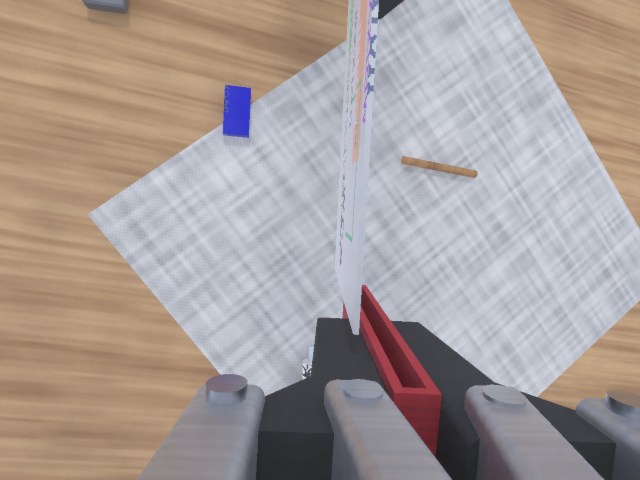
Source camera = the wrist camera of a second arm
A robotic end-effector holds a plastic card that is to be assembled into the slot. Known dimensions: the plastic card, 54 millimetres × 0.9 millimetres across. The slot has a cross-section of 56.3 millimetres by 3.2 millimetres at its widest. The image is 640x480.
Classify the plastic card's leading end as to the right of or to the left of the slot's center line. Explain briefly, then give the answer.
Leading end at (342, 292), slot at (374, 318)
Gap along the axis ≈ 2.8 mm
Pushed straight in, it lands at (342, 304)
Its miss has a component of 33.5 px to the left
Scale that way ≈ 4.63 px/mm
Offset = 33.5 / 4.63 = 7.2 mm
So: left

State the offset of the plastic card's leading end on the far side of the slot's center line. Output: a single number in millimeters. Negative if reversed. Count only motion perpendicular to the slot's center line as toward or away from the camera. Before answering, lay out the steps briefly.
Leading end at (342, 292), slot at (374, 318)
Gap along the axis ≈ 2.8 mm
Pushed straight in, it lands at (342, 304)
Its miss has a component of 10.7 px further from the camera
Scale that way ≈ 1.34 px/mm
Offset = 10.7 / 1.34 = 8.0 mm
So: 8.0

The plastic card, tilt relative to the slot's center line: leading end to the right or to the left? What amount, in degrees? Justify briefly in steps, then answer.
Leading end at (342, 292)
50 mm back along its center line: (355, 63)
If it were straight, that would be at (359, 63)
The difference has a component of 3.9 px to the left
At about 4.69 px/mm, that's 3.9 / 4.69 = 0.8 mm
Its rear end leans asin(0.8 / 50) = 1° that way, so its leading end points to the right
So: 1° right

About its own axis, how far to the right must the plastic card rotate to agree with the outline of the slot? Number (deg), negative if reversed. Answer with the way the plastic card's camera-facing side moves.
1

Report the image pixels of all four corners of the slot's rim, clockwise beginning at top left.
(350, 285), (361, 286), (426, 388), (402, 387)

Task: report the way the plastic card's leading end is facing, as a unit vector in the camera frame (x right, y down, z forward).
[-0.05, 0.99, 0.11]

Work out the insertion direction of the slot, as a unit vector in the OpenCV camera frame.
[-0.06, 0.99, 0.11]
